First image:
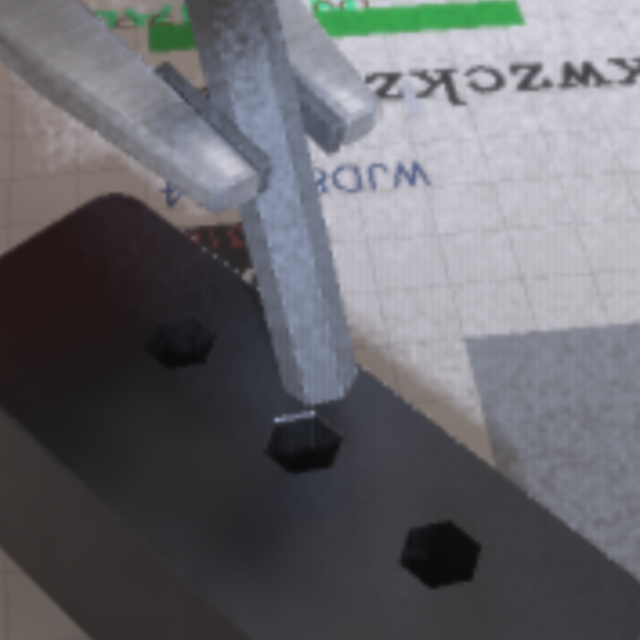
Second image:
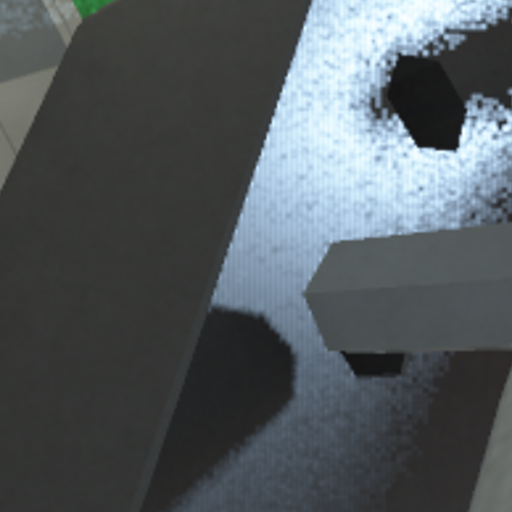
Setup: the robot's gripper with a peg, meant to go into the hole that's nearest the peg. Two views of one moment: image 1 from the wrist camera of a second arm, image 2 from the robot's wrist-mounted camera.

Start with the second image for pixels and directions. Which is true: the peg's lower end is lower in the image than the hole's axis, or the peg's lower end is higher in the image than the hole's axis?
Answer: Higher

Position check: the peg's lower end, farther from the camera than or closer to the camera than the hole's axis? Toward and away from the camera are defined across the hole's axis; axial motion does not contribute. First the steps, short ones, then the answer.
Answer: The second image: tip at (352, 298), hole at (372, 321)
The first image: tip at (322, 384), hole at (303, 442)
Let g be the gap along the axis, d the offset away from the second image's camera, and s the offset downward in the second image
s ≈ -2.5 mm
In the second image it looks -0.8 mm out along the axis: 0.72 g + 0.7 d + 0.01 s = -0.8
In the first image it looks 8.0 mm out along the axis: 0.63 g - 0.78 d + 0.03 s = 8.0
Solving: g = 5.0 mm, d = -6.3 mm
Answer: Closer

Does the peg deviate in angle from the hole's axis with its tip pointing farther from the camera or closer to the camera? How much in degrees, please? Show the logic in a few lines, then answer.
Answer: Tip at (352, 298)
10 mm back along its center line: (430, 293)
If it were straight, that would be at (438, 265)
The difference has a component of 14.5 px closer to the camera
At about 8.48 px/mm, that's 14.5 / 8.48 = 1.7 mm
Its tail end leans asin(1.7 / 10) = 10° that way, so its tip points farther from the camera
Answer: Farther, 10°

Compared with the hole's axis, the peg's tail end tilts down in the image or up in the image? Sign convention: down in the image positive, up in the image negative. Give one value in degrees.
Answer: 11

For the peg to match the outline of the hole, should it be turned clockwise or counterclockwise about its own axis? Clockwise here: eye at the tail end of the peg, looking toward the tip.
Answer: Counterclockwise
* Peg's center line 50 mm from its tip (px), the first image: (244, 59)
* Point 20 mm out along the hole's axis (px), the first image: (301, 342)
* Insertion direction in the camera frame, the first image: [0.03, 0.64, 0.77]
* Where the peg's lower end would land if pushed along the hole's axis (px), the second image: (311, 313)
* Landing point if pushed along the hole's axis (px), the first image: (322, 407)
